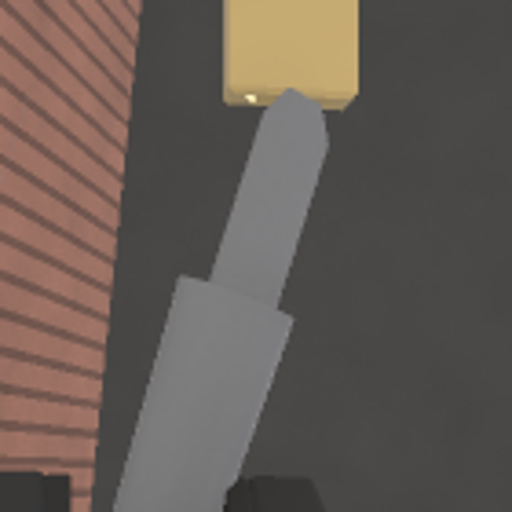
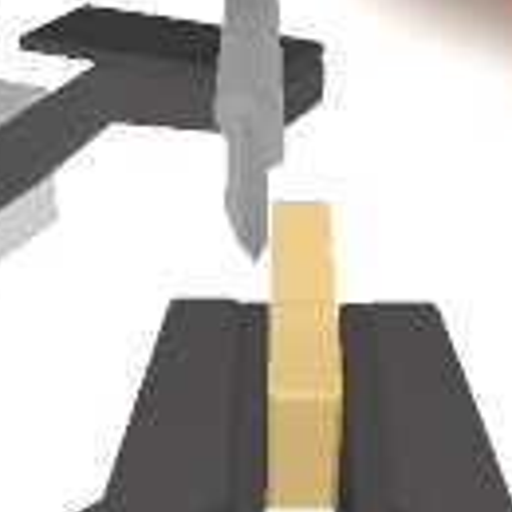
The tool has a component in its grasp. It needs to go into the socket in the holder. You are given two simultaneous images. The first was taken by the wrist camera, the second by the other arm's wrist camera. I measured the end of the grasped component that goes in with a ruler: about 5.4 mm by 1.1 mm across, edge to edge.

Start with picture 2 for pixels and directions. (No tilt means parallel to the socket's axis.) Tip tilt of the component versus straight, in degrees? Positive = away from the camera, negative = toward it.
+16°
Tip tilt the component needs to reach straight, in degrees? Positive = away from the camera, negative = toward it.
-16°
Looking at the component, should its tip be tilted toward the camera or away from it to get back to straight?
toward
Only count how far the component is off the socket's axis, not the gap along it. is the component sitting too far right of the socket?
no
